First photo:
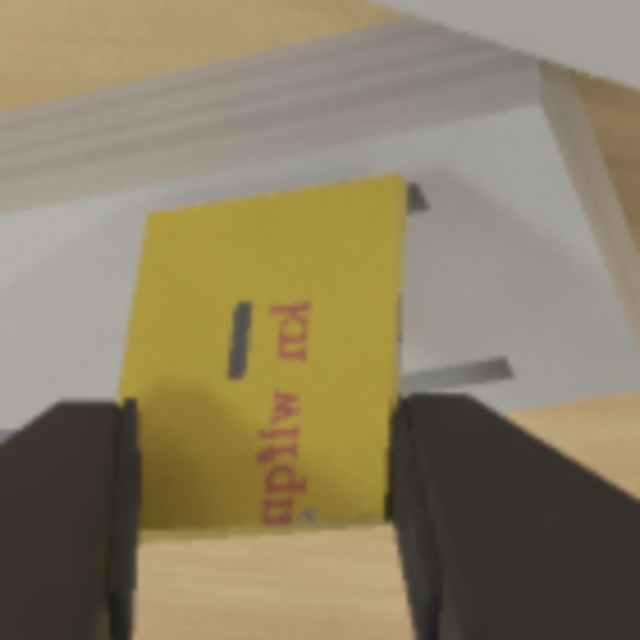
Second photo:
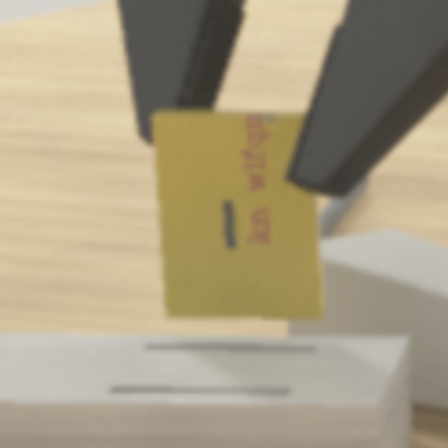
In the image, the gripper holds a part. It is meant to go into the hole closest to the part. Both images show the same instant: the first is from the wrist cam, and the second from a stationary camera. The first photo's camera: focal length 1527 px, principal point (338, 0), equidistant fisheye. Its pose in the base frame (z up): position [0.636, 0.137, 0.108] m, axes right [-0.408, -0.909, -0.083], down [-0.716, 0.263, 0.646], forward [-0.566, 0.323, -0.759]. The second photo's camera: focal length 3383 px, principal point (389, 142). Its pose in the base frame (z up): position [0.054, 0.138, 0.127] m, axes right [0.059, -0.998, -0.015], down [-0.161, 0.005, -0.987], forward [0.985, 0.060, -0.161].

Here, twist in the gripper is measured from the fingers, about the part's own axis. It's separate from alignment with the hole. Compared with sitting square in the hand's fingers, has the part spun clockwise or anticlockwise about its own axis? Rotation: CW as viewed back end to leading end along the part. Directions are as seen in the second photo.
anticlockwise
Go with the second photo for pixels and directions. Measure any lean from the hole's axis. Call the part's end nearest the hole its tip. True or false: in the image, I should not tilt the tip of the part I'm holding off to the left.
False
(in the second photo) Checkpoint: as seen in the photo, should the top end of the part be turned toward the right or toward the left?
right
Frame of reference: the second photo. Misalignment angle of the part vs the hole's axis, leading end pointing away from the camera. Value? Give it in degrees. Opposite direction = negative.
6
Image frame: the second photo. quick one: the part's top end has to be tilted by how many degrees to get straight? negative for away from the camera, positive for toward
-6°
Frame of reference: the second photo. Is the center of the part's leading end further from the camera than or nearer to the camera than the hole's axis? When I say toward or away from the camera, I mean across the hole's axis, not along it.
further
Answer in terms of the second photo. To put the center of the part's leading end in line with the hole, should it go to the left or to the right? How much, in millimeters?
left, 2.3 mm
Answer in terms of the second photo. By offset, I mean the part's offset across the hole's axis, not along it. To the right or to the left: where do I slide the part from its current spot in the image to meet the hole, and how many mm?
To the left, 2.3 mm
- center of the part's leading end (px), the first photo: (274, 198)
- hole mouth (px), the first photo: (292, 222)
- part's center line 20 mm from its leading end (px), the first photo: (253, 397)
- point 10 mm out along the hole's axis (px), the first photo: (280, 306)
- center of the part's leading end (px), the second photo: (244, 317)
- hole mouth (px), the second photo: (229, 347)
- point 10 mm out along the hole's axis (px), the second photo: (228, 281)
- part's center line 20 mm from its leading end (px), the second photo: (237, 190)
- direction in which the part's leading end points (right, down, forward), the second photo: [0.05, 0.96, 0.27]
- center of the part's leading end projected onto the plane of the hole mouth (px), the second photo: (245, 338)
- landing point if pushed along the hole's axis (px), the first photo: (278, 172)
